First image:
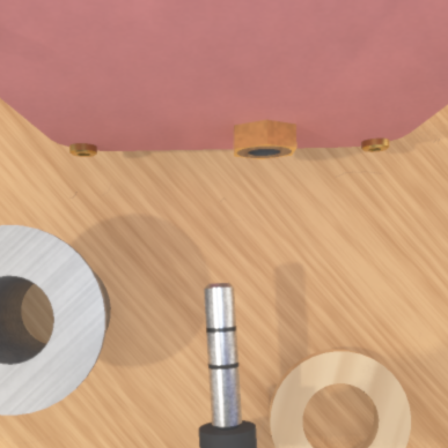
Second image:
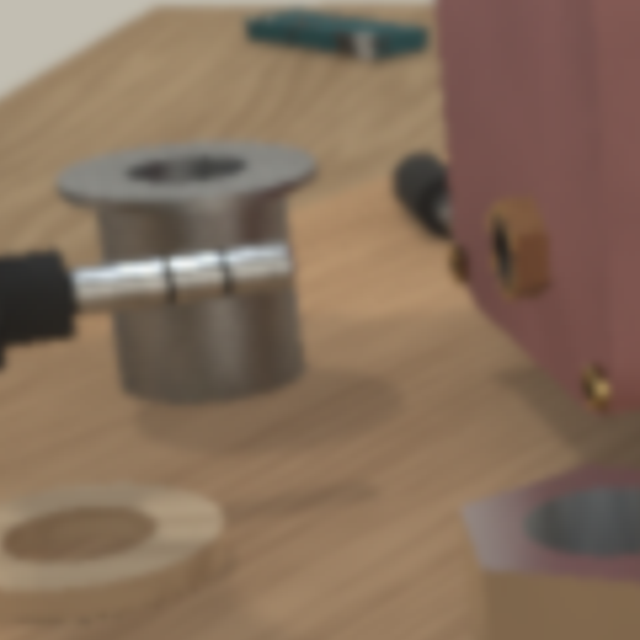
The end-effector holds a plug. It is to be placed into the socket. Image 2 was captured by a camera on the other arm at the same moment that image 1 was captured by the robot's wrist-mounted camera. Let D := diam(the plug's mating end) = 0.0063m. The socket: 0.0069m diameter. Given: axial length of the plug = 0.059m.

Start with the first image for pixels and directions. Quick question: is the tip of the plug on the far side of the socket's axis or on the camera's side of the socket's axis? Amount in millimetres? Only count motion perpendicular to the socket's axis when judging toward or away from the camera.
0 mm
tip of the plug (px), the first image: [218, 283]
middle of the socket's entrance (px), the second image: [502, 251]
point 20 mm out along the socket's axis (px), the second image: [357, 268]
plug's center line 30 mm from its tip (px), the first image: [227, 427]

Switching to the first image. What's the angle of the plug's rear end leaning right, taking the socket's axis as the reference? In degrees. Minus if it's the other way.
2

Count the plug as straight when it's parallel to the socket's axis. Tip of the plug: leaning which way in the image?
Left
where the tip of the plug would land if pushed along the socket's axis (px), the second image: [483, 241]
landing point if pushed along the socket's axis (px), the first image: [216, 154]
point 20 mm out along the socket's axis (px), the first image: [265, 249]
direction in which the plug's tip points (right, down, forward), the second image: [0.90, -0.19, 0.38]
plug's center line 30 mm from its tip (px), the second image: [66, 293]
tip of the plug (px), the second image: [292, 264]
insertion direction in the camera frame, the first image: [-0.02, -1.00, 0.00]
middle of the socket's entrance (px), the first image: [264, 152]

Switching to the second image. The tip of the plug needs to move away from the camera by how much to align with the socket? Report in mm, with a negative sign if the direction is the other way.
-10

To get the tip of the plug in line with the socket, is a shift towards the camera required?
yes
